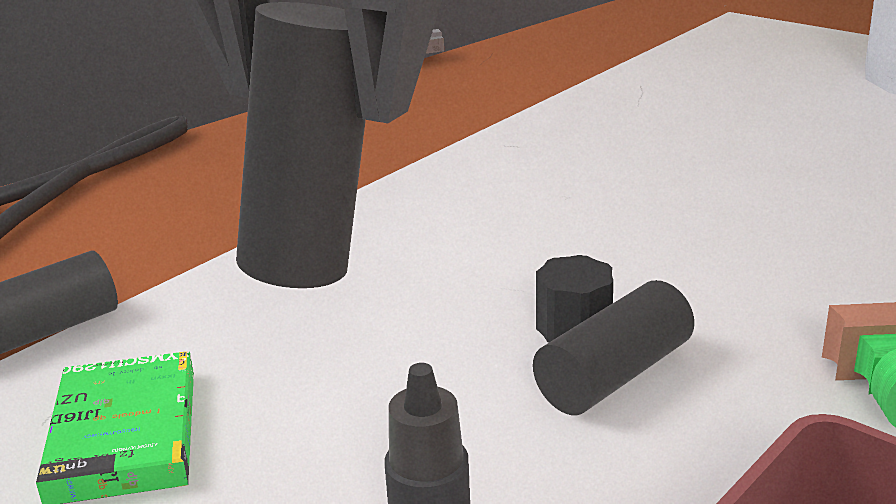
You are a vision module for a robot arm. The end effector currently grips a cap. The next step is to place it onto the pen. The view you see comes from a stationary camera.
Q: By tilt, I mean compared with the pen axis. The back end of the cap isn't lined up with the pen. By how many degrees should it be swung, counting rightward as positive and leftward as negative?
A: -11°
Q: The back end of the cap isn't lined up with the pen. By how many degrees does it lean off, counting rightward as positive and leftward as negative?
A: +11°
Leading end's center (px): (292, 265)
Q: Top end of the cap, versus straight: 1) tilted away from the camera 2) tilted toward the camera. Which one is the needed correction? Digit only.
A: 2
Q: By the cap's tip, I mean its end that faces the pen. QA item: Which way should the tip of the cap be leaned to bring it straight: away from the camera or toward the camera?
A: The tip should be leaned 4° away from the camera.
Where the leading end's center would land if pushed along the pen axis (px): (308, 397)
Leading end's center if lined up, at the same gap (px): (412, 239)
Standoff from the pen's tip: 2.8 cm
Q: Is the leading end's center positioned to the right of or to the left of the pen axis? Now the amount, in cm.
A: Left, 2.1 cm
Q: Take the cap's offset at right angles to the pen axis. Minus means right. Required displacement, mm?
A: -21 mm
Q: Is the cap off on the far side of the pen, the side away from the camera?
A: No
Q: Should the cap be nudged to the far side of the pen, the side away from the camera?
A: Yes
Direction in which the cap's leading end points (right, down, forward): [-0.15, 0.92, 0.38]
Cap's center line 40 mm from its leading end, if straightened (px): (263, 37)
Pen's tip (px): (420, 369)
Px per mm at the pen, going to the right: 5.3
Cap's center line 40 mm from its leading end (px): (315, 33)
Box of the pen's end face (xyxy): [409, 362, 432, 375]
